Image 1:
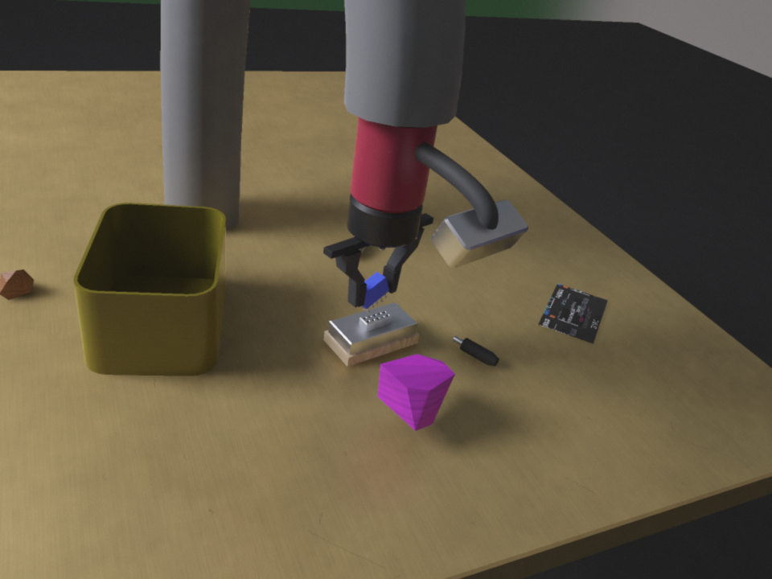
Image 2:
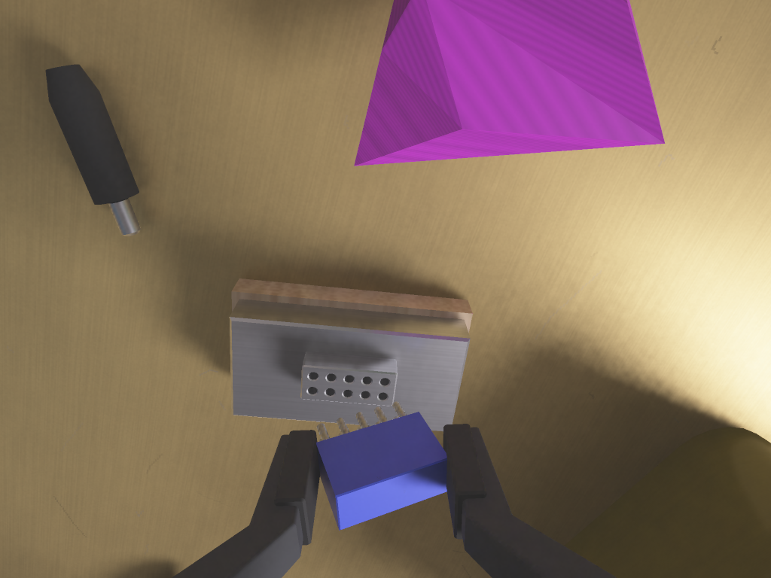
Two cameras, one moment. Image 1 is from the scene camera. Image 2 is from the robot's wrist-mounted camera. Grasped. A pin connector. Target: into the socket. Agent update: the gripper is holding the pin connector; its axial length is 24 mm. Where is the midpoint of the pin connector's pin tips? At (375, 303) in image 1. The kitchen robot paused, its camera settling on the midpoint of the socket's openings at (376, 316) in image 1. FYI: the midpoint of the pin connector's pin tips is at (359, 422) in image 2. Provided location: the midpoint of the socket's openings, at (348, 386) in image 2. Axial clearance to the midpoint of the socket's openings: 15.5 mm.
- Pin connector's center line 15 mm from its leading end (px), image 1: (371, 291)
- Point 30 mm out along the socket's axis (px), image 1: (380, 288)
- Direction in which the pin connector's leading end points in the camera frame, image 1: [0.18, 0.70, 0.69]
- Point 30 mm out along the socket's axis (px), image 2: (341, 464)
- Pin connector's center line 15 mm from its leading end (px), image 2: (380, 464)
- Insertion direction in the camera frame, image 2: [-0.02, -0.43, 0.90]
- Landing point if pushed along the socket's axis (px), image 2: (361, 386)
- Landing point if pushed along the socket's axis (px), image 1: (373, 318)

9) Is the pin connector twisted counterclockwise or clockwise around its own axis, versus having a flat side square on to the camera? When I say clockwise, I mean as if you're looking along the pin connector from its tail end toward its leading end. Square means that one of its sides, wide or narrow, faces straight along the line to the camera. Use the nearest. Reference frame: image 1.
Counterclockwise

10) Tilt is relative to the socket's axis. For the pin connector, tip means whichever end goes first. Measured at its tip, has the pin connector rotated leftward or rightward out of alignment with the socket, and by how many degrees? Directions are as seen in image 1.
Rightward, 17°

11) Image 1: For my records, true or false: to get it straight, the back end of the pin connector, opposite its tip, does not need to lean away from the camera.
False

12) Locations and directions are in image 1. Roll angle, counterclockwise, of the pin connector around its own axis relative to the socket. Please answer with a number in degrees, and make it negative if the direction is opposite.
8

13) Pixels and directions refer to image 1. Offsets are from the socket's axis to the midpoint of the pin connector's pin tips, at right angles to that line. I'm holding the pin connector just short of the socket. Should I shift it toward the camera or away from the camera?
I should shift it away from the camera.

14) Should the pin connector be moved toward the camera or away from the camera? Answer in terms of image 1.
away from the camera

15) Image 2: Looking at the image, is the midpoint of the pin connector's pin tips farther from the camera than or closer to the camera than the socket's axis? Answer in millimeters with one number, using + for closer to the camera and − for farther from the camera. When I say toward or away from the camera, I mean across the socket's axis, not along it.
0.4

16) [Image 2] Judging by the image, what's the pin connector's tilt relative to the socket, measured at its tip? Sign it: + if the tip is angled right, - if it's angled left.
-21°

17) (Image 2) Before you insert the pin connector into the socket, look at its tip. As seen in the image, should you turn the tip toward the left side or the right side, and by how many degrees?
The right side, 21 degrees
